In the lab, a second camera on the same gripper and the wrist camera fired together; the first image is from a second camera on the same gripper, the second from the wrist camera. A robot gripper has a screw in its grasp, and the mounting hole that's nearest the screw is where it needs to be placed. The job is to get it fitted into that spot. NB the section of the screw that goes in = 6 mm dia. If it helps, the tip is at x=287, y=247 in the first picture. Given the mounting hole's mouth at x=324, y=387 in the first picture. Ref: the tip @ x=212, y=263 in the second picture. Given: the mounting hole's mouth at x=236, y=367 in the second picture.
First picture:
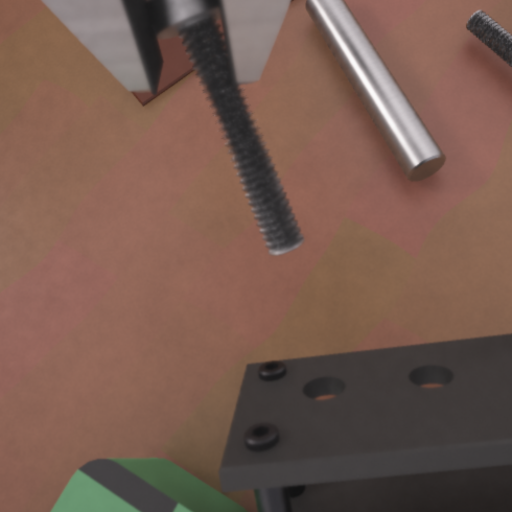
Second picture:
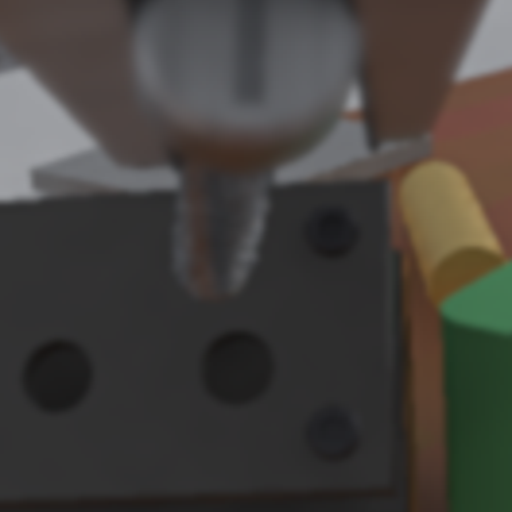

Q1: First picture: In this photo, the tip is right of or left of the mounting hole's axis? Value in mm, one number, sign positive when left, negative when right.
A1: 2
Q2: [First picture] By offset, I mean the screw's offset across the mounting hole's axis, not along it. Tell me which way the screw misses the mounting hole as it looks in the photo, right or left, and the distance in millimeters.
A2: Left, 2 millimeters
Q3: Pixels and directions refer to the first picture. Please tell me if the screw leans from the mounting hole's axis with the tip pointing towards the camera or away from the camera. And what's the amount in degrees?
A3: Away, 0.1°
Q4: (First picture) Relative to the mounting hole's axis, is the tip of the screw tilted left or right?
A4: Right
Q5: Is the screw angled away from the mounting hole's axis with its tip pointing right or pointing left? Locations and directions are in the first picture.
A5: Right
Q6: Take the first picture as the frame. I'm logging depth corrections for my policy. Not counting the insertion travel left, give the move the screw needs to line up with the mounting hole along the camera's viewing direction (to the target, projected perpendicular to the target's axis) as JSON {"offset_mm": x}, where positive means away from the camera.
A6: {"offset_mm": 3}
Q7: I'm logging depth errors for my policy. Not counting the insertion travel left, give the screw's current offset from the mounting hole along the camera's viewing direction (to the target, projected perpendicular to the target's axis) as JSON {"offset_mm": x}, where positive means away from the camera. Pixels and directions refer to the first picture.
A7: {"offset_mm": -3}
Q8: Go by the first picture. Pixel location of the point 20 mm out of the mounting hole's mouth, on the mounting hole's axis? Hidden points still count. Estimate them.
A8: x=307, y=272
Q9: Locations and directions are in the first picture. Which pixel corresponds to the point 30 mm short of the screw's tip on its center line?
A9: x=207, y=50
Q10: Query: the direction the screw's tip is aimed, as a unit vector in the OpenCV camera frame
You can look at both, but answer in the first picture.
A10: [0.36, 0.91, 0.23]
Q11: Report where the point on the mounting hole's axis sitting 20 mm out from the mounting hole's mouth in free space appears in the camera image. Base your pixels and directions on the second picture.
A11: x=196, y=316
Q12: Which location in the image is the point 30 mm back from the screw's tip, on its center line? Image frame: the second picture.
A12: x=238, y=103
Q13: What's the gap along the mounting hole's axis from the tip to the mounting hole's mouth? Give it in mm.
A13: 25 mm
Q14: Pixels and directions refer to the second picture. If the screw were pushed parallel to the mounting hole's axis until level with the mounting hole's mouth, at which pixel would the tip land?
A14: x=260, y=338
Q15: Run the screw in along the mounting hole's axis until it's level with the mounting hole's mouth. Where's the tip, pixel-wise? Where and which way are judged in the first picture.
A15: x=310, y=398
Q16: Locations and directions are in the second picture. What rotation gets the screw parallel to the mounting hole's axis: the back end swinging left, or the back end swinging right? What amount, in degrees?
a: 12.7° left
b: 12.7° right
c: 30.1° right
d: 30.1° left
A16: a
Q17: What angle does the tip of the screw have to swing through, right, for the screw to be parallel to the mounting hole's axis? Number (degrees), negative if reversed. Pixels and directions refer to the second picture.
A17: 12.7
